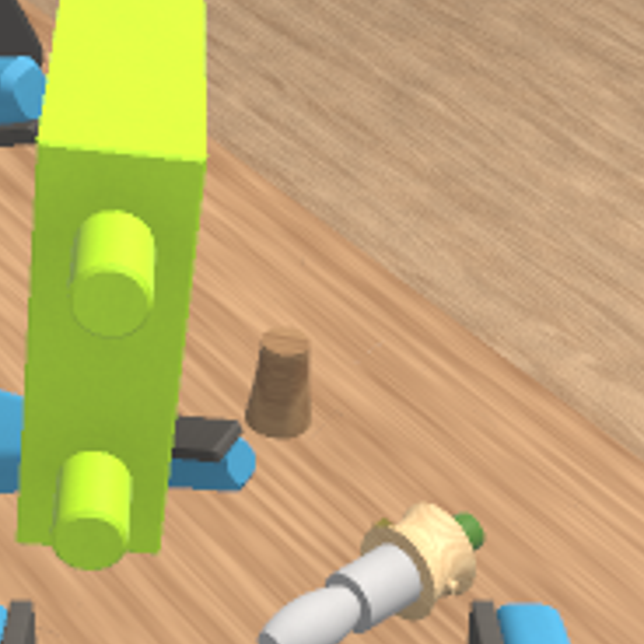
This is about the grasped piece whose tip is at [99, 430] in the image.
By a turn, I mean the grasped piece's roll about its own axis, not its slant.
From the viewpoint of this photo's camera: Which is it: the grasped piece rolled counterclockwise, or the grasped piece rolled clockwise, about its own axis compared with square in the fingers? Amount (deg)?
clockwise, 32°
